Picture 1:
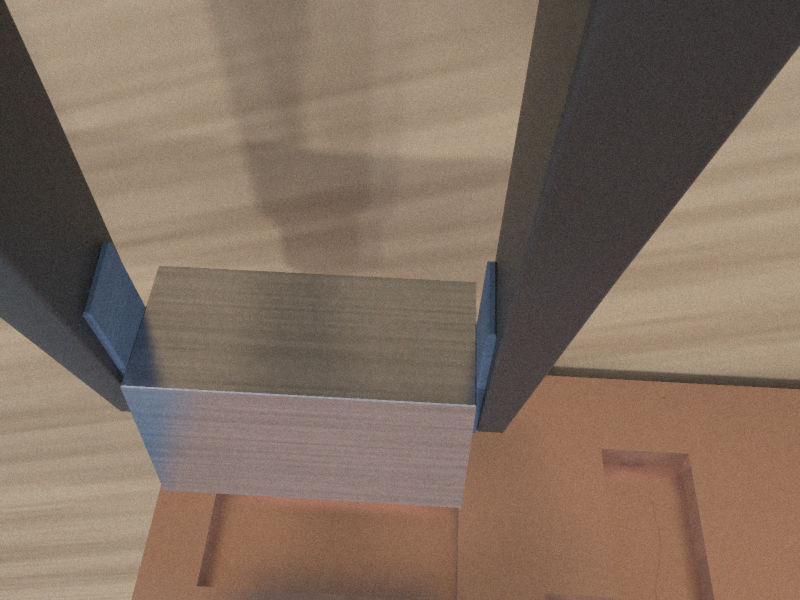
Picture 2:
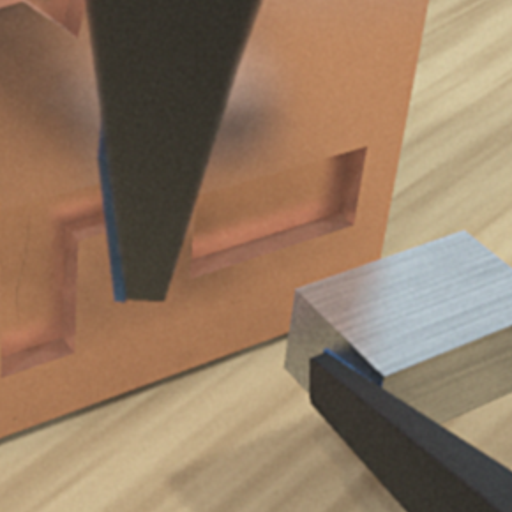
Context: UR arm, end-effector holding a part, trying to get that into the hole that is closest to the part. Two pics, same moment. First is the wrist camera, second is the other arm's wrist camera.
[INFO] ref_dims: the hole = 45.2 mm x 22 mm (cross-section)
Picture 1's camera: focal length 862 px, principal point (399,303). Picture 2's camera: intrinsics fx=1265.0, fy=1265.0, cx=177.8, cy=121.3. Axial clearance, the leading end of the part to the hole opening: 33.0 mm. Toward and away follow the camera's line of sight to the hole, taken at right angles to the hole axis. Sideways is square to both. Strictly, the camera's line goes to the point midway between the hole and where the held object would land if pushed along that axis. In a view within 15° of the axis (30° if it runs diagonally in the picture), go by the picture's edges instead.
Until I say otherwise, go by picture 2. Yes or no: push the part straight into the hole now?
Yes. It's lined up and straight, so slide it straight in.
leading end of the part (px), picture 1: (320,439)
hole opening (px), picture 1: (333,534)
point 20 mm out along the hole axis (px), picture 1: (327,481)
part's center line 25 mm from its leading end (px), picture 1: (308,340)
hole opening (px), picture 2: (280,211)
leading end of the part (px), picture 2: (375,297)
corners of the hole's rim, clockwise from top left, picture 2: (197,195), (367,146), (353,225), (189,279)
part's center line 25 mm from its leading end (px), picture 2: (458,373)
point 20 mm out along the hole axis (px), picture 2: (334,261)
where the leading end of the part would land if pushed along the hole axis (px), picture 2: (281,211)
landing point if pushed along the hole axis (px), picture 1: (330,533)

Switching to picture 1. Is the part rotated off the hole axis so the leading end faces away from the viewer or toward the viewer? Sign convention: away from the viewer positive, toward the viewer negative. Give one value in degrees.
-0.1
